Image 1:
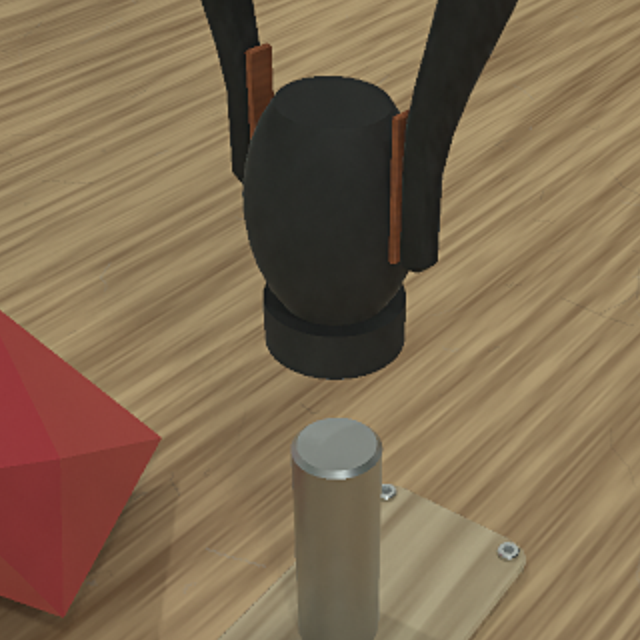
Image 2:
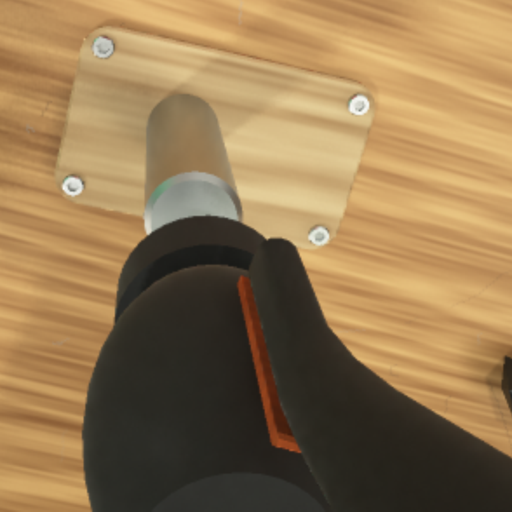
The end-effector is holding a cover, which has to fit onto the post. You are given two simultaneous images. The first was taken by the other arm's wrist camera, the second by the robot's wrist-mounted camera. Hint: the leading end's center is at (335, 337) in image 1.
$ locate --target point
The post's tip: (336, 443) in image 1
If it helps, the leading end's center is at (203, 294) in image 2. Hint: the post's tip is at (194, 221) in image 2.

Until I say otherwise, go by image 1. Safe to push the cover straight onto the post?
Yes. It's lined up and straight, so push it straight on.
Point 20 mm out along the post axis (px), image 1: (336, 366)
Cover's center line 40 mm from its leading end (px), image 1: (333, 147)
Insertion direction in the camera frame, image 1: [-0.10, 0.76, 0.64]
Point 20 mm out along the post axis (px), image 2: (200, 272)
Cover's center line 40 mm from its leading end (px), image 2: (226, 492)
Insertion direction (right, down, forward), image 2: [-0.06, -0.25, 0.97]
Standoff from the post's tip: 27 mm
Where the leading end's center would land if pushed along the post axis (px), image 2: (194, 220)
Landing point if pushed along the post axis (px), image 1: (336, 443)
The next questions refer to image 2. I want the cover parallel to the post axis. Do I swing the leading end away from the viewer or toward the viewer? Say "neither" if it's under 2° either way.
neither
